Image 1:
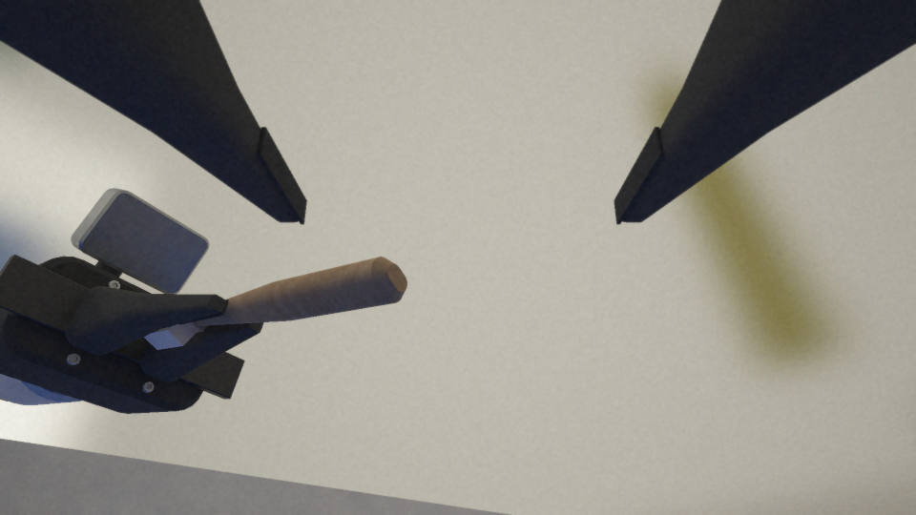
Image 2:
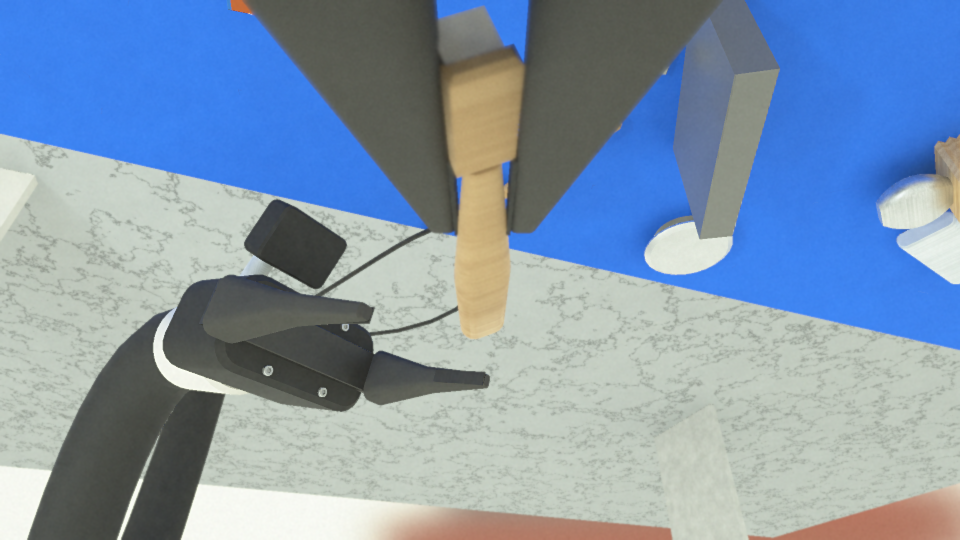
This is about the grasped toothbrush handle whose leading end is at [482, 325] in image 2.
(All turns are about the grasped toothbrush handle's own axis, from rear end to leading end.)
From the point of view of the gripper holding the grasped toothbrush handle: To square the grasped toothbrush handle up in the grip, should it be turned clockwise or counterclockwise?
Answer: clockwise
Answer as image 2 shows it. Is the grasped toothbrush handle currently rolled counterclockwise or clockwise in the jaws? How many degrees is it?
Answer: counterclockwise, 21°
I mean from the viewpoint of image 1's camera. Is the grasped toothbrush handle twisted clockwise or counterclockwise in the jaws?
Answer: clockwise
